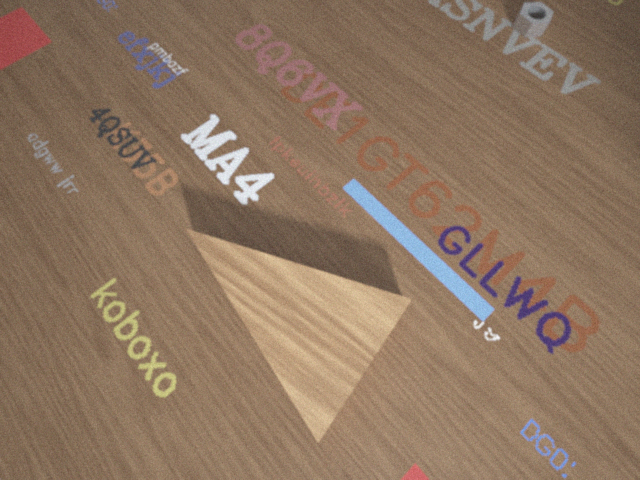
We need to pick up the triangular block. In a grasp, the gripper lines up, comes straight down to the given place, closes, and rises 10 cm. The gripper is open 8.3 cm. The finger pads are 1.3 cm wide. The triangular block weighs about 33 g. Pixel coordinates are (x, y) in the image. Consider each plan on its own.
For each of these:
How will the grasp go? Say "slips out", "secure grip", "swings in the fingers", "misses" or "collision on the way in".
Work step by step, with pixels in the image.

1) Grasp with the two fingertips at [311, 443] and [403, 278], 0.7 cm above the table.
Way in: clear.
The fingers overlap it by 0.8 cm from their tips.
Width at the pads: 7.0 cm
Once gripped, the pads press on it head-on.
Weight: about 33 g
Center of mass: [302, 318], 3.2 cm horizontally from the middle of where it's gripped
The pads can hold that.
Answer: secure grip

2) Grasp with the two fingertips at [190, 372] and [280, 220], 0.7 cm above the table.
Way in: clear.
The fingers overlap it by 0.8 cm from their tips.
Width at the pads: 2.8 cm
Once gripped, the pads press on it about 20° from head-on.
Weight: about 33 g
Center of mass: [302, 318], 3.3 cm horizontally from the middle of where it's gripped
The pads can hold that.
Answer: secure grip

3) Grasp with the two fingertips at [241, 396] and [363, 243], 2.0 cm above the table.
Way in: clear.
Between the pads: nothing. They close 0.6 cm short of it.
Answer: misses
